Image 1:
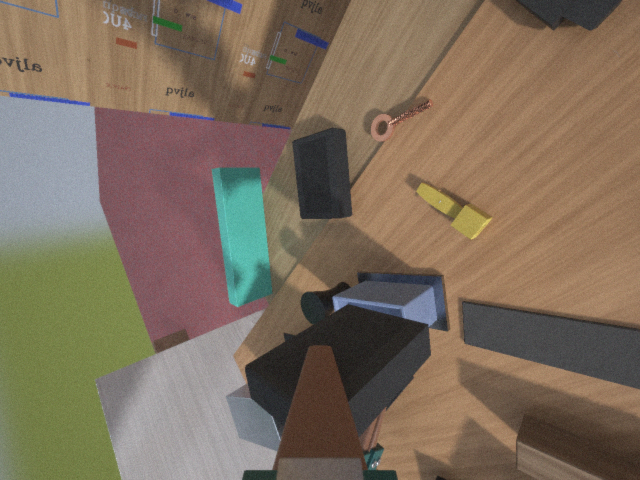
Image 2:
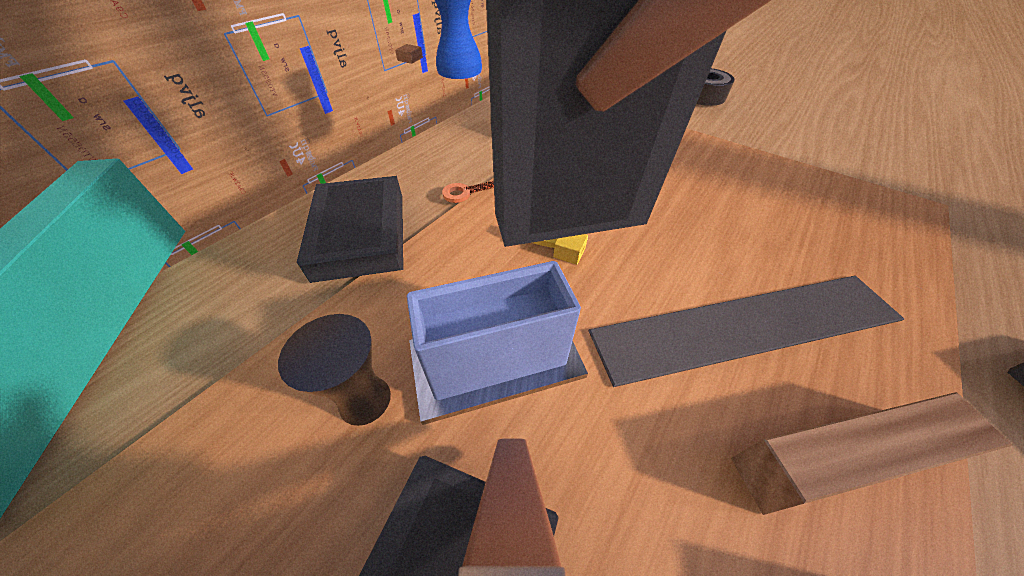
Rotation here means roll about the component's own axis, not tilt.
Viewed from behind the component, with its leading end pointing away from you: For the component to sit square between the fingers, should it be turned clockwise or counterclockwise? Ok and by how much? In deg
9° clockwise

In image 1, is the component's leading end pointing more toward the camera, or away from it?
away
